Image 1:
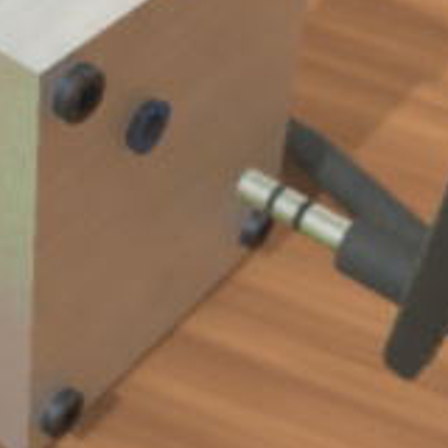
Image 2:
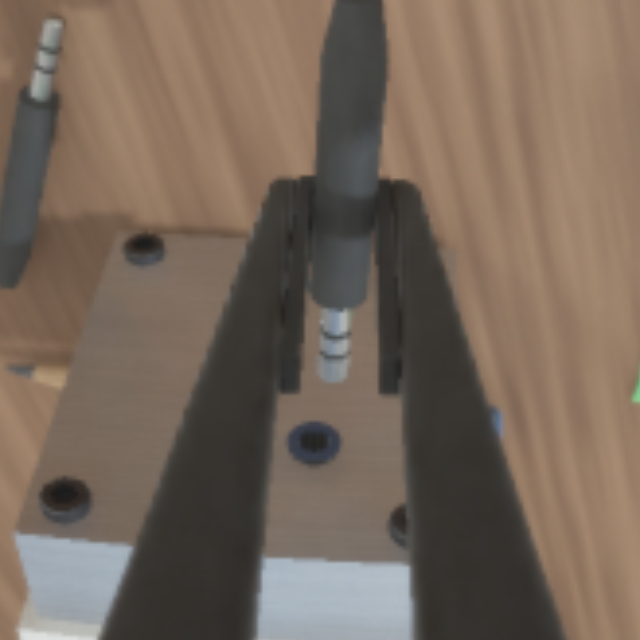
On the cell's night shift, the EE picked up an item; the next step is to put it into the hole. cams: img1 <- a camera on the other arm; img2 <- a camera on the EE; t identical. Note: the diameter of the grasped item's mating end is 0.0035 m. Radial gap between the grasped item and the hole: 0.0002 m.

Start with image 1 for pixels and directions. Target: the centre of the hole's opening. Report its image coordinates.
(151, 128)

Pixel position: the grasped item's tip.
(243, 182)

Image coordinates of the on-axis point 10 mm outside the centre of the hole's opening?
(222, 168)

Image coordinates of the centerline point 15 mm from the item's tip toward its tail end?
(361, 247)

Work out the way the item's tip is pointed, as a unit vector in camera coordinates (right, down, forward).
[-0.74, -0.36, 0.57]

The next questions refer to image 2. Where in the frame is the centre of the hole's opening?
(314, 441)

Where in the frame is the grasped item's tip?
(332, 375)

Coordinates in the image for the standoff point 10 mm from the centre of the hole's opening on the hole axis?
(313, 385)

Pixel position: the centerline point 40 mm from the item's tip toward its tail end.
(352, 98)

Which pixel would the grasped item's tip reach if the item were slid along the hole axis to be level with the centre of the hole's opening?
(332, 456)

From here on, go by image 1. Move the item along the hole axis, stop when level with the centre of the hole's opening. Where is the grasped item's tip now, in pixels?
(139, 122)

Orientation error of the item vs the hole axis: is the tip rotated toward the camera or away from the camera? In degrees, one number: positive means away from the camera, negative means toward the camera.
5

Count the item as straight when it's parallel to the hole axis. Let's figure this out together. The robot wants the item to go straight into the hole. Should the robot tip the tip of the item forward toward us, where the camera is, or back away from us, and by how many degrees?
Forward toward us, 5 degrees.

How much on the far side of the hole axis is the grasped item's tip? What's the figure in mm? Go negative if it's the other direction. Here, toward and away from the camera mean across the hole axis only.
-3.5

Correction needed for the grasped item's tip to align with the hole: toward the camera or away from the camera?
away
